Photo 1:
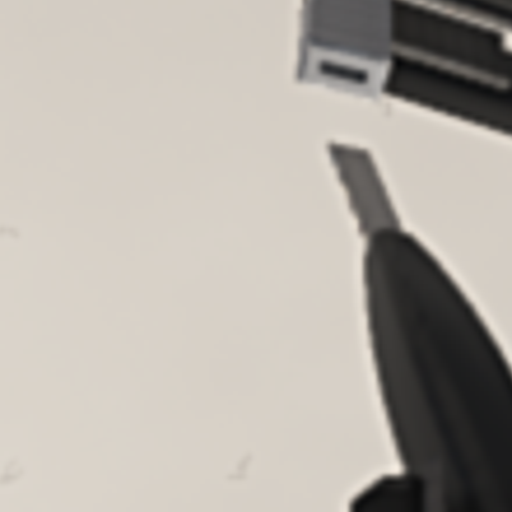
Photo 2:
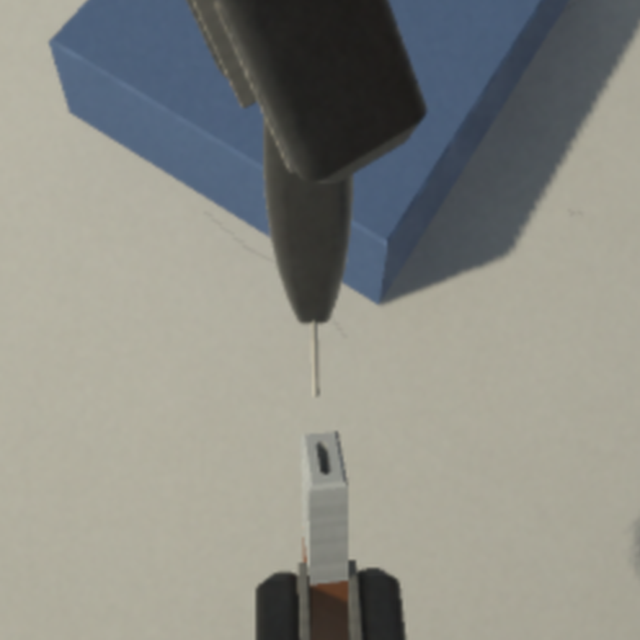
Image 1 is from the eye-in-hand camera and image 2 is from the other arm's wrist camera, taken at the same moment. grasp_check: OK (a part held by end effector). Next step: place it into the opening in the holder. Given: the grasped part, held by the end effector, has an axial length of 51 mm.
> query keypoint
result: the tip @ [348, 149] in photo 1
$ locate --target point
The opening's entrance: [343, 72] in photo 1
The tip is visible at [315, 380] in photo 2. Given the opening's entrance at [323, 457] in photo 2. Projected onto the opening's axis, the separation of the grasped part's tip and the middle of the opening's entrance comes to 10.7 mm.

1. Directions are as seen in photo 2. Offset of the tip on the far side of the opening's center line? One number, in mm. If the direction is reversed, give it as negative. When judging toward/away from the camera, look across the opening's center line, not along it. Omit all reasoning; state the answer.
-0.9
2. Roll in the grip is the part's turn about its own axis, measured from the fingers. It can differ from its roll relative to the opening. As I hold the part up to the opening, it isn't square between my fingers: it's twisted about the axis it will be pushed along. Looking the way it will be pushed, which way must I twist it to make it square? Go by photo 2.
Counterclockwise
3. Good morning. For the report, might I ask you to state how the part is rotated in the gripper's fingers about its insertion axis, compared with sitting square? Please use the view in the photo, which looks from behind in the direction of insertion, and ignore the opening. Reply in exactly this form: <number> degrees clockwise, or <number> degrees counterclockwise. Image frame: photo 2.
25 degrees clockwise
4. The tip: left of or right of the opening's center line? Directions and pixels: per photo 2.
Left
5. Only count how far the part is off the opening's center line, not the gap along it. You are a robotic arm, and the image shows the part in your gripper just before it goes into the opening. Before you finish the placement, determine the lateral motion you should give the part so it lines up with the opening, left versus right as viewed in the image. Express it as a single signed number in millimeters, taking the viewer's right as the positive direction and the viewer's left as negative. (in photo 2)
+0.6 mm
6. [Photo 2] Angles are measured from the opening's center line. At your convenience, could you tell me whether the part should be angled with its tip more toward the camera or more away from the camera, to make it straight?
Toward
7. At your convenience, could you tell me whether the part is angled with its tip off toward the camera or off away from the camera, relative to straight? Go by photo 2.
Away
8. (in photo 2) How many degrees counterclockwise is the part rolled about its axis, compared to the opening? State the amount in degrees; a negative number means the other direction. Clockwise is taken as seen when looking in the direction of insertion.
-6
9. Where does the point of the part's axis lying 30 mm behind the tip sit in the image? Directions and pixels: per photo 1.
[463, 428]
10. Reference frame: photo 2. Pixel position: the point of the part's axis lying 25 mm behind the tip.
[310, 215]
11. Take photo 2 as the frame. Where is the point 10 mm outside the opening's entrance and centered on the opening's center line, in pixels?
[322, 379]
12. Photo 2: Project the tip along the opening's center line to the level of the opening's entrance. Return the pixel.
[317, 464]
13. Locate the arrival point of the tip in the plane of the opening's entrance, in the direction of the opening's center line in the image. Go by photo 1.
[350, 83]
